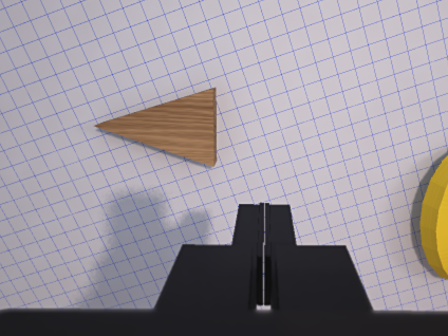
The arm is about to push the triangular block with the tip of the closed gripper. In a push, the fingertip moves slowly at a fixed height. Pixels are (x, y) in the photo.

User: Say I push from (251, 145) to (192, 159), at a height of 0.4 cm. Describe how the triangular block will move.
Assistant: It slides, and turns clockwise by about 30° (seen from above).
